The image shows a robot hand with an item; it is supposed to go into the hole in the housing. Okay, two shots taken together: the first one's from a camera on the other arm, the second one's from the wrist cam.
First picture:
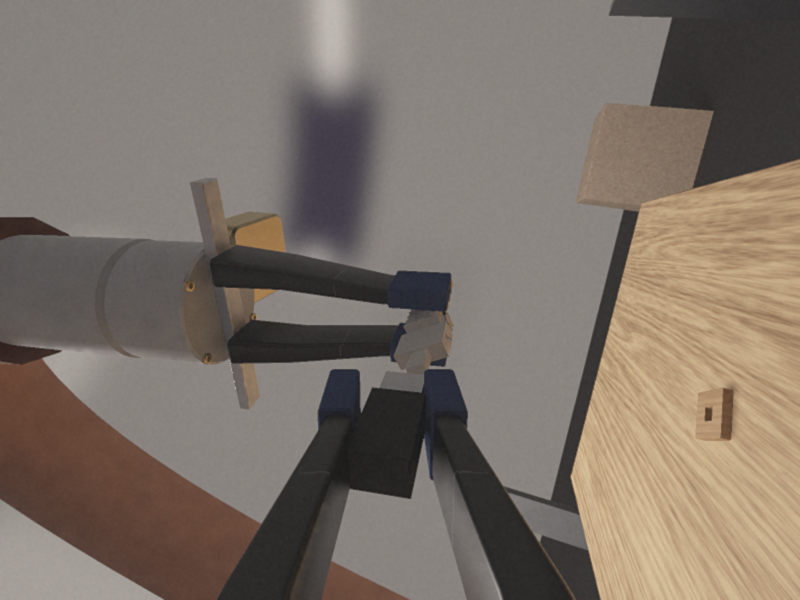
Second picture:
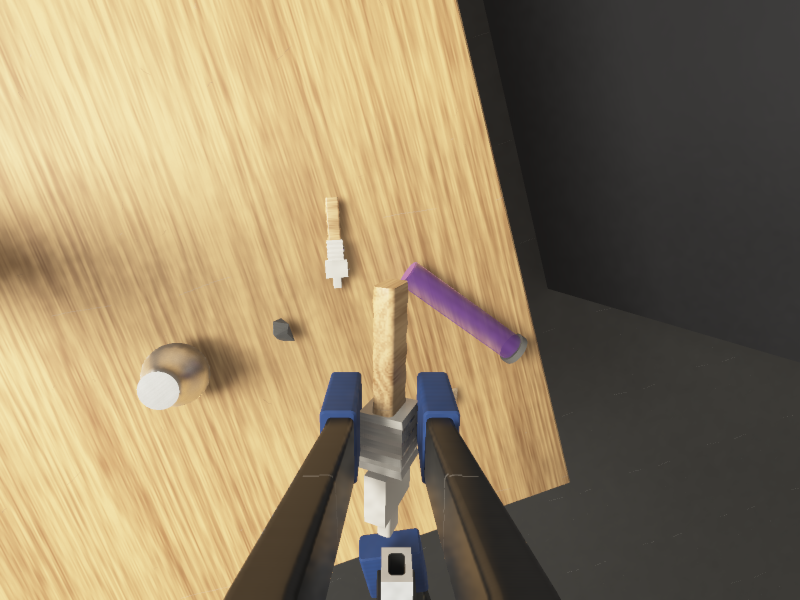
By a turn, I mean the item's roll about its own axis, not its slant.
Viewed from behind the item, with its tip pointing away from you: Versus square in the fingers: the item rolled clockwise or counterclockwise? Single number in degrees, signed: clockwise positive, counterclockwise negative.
24

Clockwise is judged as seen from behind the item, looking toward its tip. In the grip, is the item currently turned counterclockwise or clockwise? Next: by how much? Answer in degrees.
24° clockwise

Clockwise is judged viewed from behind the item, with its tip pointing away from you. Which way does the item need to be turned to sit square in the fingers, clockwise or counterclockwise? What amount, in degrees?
24° counterclockwise

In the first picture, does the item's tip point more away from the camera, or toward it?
Toward
